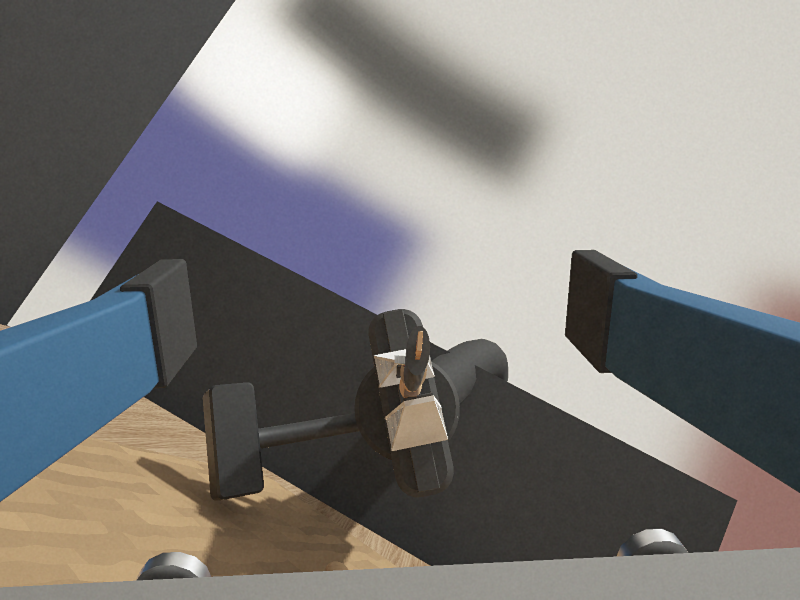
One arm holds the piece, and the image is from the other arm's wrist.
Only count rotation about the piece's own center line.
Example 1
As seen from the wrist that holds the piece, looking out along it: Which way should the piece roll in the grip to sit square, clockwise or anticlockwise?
Clockwise

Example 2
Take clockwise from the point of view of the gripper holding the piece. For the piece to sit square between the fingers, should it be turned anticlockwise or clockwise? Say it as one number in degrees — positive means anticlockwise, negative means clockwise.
-16

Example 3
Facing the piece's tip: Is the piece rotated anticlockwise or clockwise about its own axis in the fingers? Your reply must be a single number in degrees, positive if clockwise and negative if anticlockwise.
16

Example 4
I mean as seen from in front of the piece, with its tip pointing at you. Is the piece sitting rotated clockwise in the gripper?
Yes
